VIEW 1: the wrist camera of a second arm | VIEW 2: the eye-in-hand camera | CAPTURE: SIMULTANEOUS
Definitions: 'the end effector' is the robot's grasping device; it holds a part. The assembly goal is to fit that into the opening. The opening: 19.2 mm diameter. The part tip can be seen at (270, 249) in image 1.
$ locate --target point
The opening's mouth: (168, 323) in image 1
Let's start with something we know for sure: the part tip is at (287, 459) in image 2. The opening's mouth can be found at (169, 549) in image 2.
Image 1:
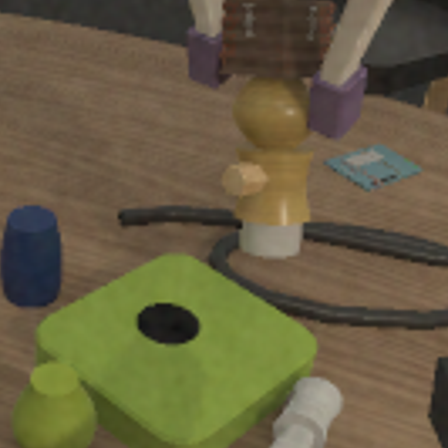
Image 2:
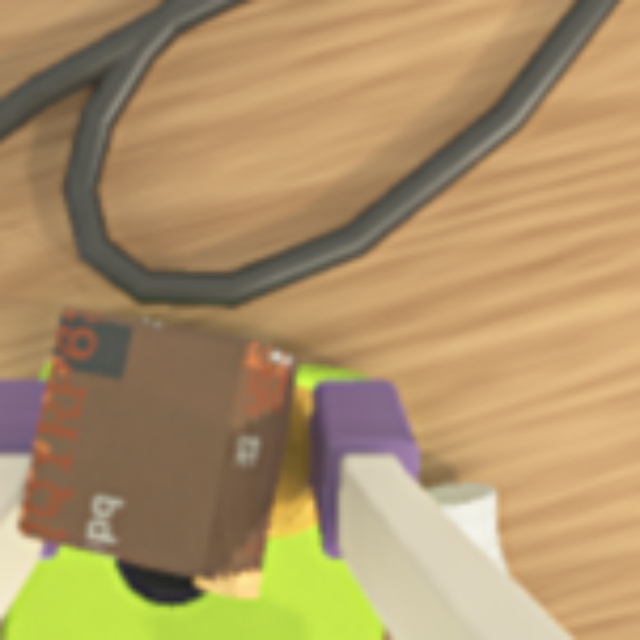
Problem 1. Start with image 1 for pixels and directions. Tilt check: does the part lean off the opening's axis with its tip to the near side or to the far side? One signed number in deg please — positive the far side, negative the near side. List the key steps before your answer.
If it were straight, the part would be seen about 57° from end-on
It's seen about 74° from end-on
Its tail end leans 74 - 57 = 17° to the far side, so its tip points to the near side
So: -17
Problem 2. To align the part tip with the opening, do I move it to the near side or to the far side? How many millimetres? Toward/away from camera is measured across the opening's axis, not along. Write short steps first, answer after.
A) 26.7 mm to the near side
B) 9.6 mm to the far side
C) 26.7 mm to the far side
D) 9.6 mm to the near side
Image 1: tip at (270, 249), opening at (168, 323)
Image 2: tip at (287, 459), opening at (169, 549)
Let g be the gap along the axis, d the offset away from image 1's camera, and s the offset to the right in image 1
s ≈ 25.3 mm
In image 1 it looks 24.9 mm out along the axis: 0.77 g + 0.64 d - 0.04 s = 24.9
In image 2 it looks -15.3 mm out along the axis: 0.25 g - 0.79 d - 0.56 s = -15.3
Solving: g = 25.7 mm, d = 9.6 mm
So: D
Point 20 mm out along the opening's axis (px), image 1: (175, 268)
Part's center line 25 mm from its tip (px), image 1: (274, 162)
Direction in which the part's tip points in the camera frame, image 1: [0.00, 0.90, 0.43]
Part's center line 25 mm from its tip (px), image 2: (245, 453)
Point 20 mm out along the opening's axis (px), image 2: (164, 583)
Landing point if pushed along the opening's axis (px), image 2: (279, 430)
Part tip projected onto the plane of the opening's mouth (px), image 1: (255, 318)
